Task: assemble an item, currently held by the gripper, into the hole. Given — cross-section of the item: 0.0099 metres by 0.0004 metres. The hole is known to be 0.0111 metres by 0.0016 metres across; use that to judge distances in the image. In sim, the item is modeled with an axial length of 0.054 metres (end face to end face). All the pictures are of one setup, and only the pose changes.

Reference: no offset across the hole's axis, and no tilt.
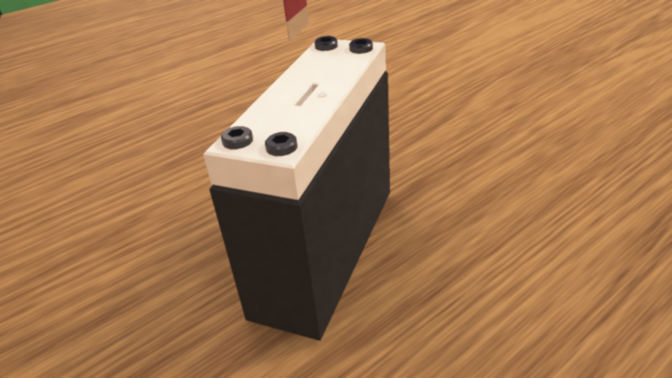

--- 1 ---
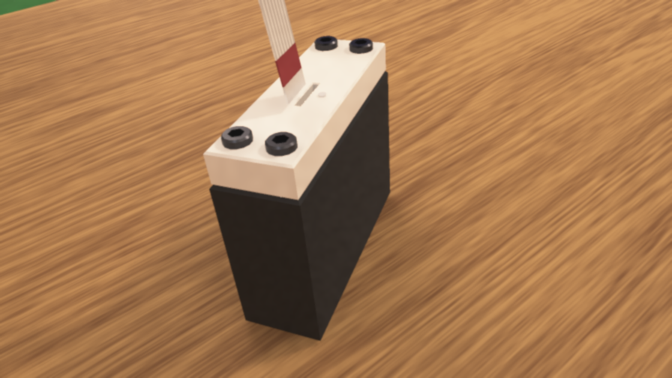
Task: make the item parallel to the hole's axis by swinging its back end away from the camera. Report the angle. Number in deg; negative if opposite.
-3

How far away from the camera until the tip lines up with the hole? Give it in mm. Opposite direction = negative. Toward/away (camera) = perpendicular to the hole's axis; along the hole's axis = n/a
2.9

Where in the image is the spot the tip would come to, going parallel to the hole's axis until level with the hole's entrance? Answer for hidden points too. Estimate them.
(297, 100)

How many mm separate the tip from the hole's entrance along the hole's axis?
1.8 mm

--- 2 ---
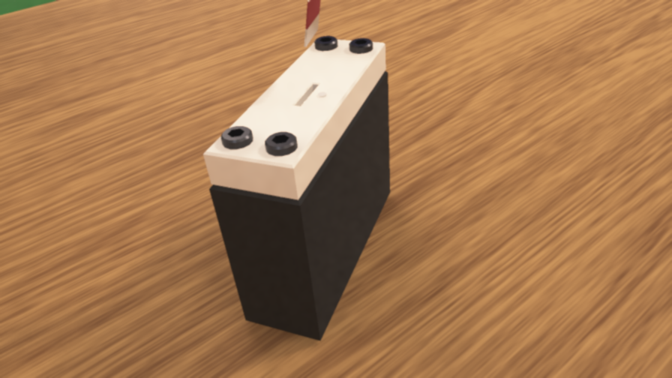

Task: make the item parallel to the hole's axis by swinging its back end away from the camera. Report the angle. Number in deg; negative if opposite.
4

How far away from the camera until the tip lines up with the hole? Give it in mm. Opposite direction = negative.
-5.4

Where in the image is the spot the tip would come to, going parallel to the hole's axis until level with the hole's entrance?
(316, 82)

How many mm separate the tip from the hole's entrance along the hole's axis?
11.0 mm

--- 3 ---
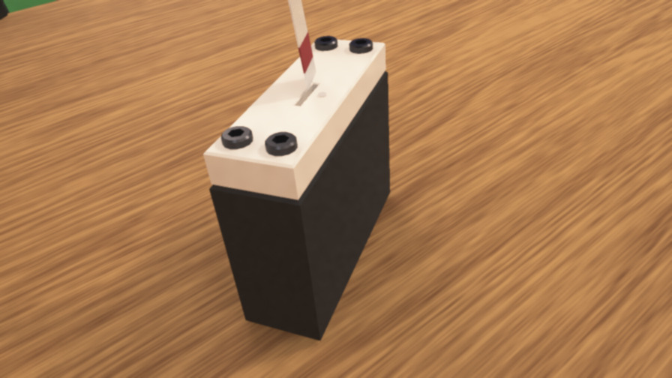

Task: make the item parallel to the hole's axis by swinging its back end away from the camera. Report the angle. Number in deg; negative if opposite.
-3

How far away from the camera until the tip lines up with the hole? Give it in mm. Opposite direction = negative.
-3.9

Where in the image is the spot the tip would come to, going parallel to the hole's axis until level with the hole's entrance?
(312, 85)

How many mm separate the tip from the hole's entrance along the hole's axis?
1.3 mm

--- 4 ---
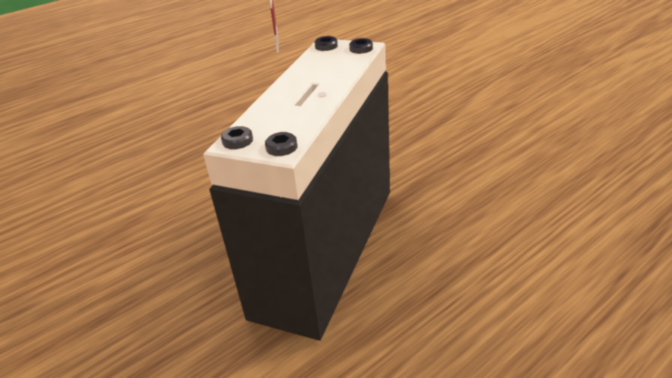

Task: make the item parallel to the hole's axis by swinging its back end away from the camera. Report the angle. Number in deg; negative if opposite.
0

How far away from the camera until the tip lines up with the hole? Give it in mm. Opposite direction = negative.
-9.7

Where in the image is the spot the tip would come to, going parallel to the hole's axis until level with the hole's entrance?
(282, 78)

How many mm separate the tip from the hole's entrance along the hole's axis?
8.8 mm

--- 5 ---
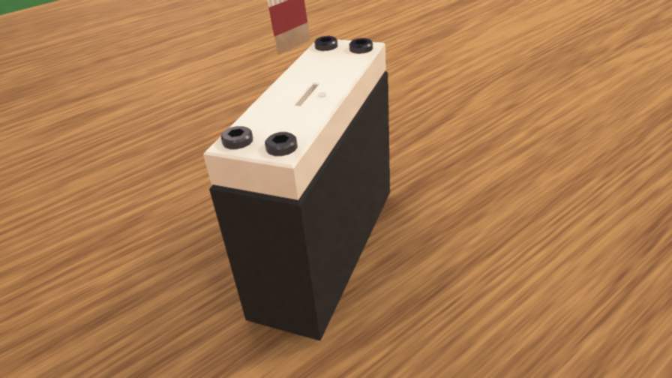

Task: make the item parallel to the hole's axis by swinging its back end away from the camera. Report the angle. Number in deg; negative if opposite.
-5

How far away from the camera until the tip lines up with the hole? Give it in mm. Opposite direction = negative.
-0.8

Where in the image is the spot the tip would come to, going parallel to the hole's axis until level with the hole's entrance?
(300, 93)

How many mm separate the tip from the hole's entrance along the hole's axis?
11.1 mm

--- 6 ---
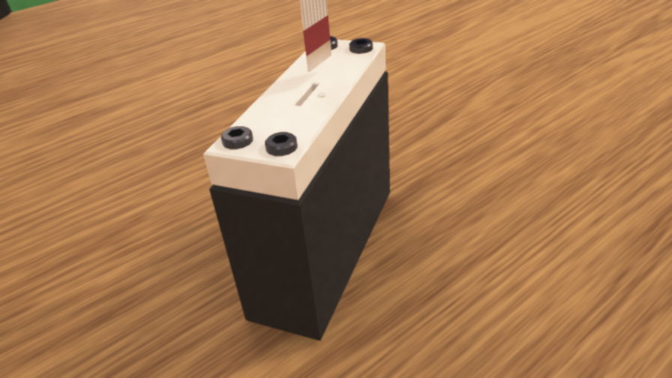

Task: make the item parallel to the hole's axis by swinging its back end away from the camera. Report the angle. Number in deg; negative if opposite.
1

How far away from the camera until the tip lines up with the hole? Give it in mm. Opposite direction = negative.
-7.9

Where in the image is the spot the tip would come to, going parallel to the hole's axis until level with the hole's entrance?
(321, 77)

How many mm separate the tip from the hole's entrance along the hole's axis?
3.6 mm
